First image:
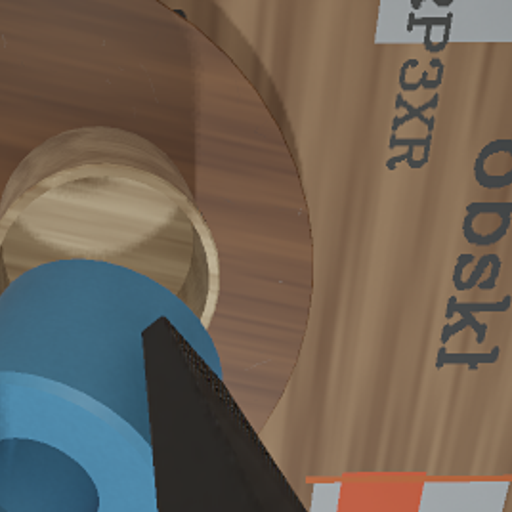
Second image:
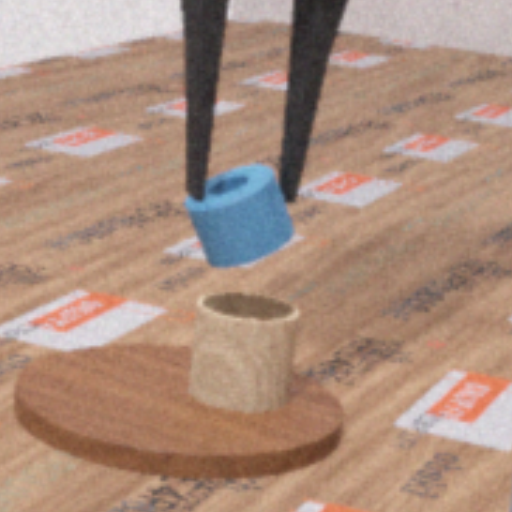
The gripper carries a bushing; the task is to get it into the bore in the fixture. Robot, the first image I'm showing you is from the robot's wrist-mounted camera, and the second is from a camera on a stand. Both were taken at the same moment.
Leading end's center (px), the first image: [102, 365]
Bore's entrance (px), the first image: [101, 286]
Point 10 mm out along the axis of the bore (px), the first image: [103, 307]
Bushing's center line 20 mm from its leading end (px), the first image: [50, 462]
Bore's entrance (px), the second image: [248, 306]
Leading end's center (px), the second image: [250, 245]
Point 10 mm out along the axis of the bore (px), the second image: [251, 280]
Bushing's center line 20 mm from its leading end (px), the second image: [231, 195]
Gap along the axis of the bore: 0.0237 m
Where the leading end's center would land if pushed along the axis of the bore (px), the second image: [243, 308]
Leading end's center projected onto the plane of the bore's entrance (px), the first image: [97, 307]
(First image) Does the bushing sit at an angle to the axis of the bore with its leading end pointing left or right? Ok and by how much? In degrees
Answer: Right, 22°
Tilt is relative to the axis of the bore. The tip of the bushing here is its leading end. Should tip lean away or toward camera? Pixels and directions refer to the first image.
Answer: away
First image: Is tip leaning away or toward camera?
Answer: toward
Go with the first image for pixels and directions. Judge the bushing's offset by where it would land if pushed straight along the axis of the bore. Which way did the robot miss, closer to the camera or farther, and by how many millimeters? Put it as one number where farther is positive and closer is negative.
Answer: +3.5 mm
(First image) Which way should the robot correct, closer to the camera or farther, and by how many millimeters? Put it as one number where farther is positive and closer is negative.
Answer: -3.5 mm
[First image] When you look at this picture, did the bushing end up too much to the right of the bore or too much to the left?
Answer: left
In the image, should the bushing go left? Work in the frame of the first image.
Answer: No
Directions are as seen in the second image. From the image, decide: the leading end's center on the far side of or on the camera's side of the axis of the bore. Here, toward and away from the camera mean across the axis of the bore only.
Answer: Camera's side
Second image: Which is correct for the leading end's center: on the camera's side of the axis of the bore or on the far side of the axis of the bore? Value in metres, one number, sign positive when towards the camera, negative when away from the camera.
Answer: 0.0031
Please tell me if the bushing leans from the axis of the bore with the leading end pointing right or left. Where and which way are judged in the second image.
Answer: Right
